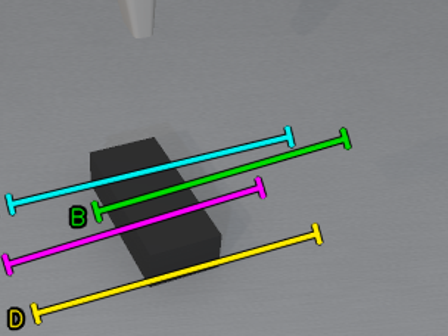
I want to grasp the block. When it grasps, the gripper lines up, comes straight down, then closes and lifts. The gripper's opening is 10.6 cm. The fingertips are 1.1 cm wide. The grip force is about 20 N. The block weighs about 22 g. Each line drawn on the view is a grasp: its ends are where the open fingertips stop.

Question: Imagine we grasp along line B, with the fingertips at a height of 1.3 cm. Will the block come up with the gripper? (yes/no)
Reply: yes
